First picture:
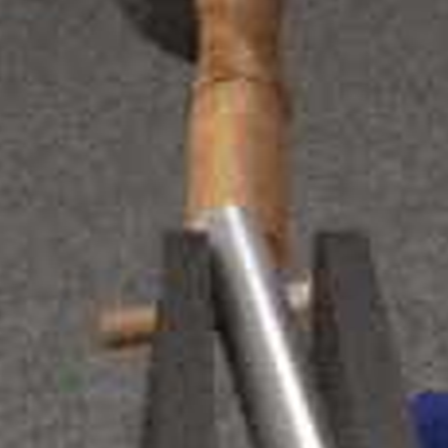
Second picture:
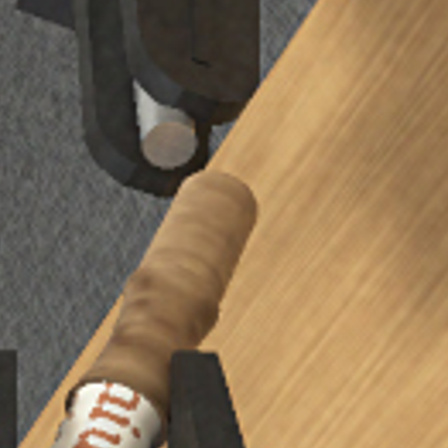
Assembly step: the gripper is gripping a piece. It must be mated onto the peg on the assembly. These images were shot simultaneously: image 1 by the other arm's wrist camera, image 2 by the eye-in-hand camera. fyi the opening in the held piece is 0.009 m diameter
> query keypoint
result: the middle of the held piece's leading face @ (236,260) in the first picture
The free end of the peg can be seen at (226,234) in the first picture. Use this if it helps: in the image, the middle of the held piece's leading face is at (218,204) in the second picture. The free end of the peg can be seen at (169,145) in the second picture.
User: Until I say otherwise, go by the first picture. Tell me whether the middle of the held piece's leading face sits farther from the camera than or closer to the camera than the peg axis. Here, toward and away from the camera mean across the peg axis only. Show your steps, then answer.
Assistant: The first picture: leading end at (236,260), peg at (226,234)
The second picture: leading end at (218,204), peg at (169,145)
Let g be the gap along the axis, d the offset away from the first picture's camera, and s the offset to the right in the first picture
s ≈ 0.1 mm
In the first picture it looks -3.3 mm out along the axis: 0.57 g - 0.82 d = -3.3
In the second picture it looks 10.1 mm out along the axis: 0.54 g + 0.65 d + 0.54 s = 10.1
Solving: g = 7.5 mm, d = 9.2 mm
Answer: farther

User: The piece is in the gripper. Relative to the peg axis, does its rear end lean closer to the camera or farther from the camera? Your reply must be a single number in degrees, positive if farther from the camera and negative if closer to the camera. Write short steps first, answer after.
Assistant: Leading end at (236,260)
30 mm back along its center line: (240,80)
If it were straight, that would be at (196,138)
The difference has a component of 49.4 px closer to the camera
At about 6.32 px/mm, that's 49.4 / 6.32 = 7.8 mm
Its rear end leans asin(7.8 / 30) = 15° that way, so its leading end points farther from the camera
Answer: -15

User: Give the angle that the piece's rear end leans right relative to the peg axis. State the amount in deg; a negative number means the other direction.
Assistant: 15

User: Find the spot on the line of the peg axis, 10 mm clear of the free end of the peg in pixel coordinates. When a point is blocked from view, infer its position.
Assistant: (211,189)

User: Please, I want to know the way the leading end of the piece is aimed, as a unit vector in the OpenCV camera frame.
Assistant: [-0.01, 0.76, -0.65]

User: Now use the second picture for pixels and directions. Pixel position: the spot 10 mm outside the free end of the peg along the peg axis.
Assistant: (175,180)

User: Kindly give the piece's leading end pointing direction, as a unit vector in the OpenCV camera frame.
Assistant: [0.35, -0.60, 0.72]

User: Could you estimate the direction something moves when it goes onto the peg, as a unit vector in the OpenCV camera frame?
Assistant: [-0.02, -0.61, 0.79]

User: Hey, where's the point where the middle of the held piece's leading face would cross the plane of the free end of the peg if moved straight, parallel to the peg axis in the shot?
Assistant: (212,177)

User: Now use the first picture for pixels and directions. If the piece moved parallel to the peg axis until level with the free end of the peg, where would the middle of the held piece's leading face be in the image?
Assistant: (248,295)

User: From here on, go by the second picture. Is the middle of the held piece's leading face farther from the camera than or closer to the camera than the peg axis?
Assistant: farther
